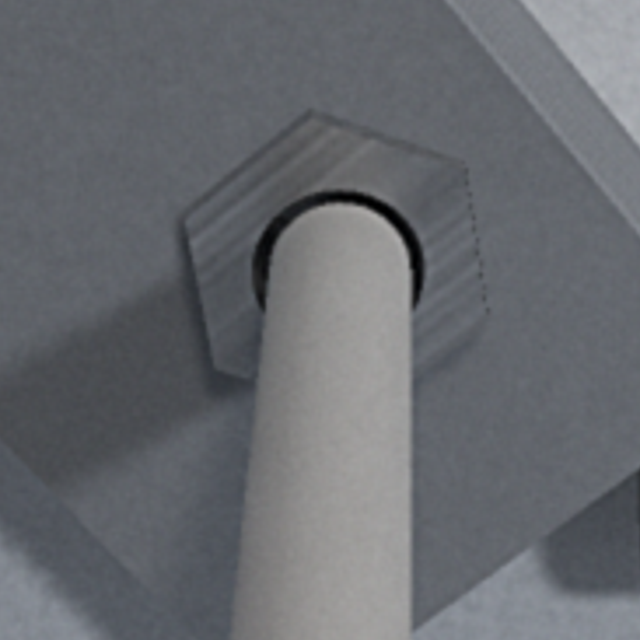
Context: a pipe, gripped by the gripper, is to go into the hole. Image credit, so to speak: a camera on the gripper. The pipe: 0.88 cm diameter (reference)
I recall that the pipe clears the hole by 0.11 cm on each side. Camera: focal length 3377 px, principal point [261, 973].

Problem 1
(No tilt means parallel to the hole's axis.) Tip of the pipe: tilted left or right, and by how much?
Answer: Right by 2°
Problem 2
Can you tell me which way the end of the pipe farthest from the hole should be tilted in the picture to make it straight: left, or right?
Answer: Right
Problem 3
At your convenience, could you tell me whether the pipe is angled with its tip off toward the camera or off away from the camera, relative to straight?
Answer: Away
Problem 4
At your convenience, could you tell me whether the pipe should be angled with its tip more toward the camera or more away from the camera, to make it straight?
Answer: Toward
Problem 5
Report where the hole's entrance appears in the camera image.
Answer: [338, 272]
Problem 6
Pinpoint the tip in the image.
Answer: [339, 272]
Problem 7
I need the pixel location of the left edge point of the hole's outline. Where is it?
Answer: [251, 278]
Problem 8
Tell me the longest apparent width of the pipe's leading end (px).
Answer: 140 px
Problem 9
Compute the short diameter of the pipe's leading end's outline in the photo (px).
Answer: 135 px
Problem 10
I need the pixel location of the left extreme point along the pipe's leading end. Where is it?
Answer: [270, 276]
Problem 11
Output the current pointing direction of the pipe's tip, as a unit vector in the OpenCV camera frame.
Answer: [0.04, -0.50, 0.87]
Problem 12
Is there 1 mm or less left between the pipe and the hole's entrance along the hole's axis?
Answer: yes
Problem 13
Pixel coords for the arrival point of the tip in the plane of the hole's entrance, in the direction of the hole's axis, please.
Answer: [339, 268]
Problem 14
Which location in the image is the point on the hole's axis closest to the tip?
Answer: [338, 276]
